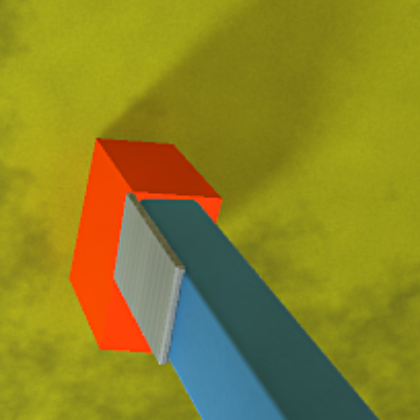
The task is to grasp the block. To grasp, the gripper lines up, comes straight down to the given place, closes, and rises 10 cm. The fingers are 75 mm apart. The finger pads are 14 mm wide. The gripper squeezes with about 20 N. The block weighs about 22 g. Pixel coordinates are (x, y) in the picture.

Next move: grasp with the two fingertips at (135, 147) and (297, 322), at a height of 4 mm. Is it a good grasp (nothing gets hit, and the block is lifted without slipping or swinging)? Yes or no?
No
